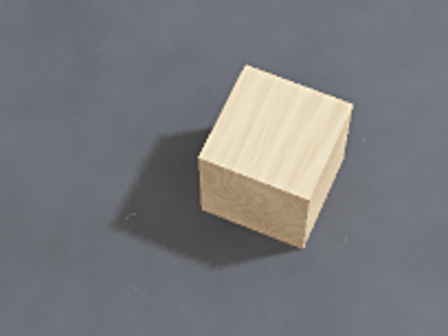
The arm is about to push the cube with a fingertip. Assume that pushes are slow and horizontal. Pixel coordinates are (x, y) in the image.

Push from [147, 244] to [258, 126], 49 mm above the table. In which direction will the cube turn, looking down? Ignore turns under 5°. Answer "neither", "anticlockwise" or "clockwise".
clockwise
